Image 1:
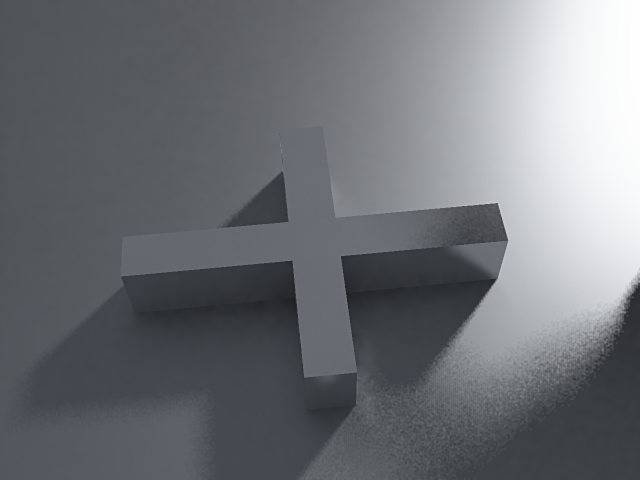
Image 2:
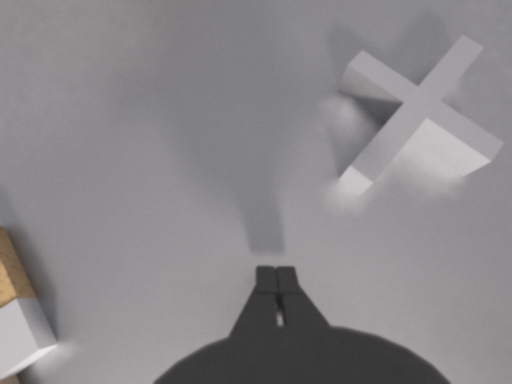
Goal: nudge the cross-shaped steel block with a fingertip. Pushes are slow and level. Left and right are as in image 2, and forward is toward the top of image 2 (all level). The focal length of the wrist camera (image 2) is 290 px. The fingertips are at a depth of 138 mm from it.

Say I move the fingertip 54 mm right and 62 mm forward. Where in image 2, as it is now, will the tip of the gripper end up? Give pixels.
(372, 158)

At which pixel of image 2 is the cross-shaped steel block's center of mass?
(412, 112)

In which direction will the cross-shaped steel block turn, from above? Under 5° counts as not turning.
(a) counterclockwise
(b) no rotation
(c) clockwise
b
